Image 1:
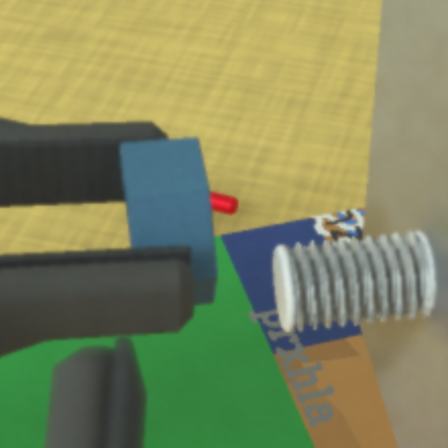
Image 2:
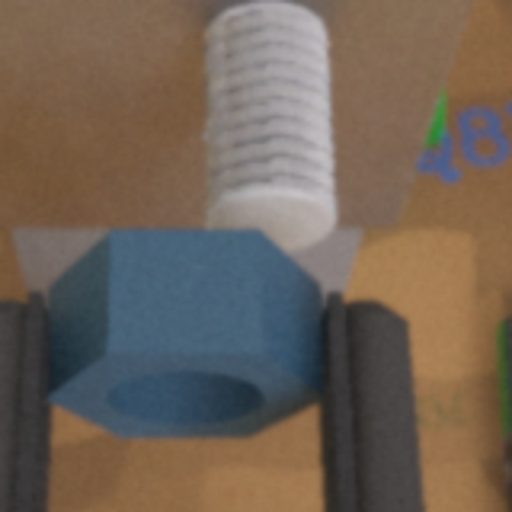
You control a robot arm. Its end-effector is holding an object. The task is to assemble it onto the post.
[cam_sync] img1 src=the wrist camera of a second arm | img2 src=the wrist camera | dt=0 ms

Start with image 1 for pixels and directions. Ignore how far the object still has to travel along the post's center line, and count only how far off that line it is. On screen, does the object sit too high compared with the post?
Yes
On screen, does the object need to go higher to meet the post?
No
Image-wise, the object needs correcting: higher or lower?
Lower
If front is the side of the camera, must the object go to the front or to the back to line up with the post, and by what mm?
To the front, 1 mm.
